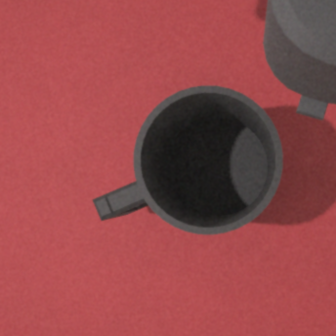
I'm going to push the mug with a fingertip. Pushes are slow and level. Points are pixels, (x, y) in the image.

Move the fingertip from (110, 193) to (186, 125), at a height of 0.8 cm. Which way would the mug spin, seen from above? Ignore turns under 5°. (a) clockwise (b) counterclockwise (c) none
a
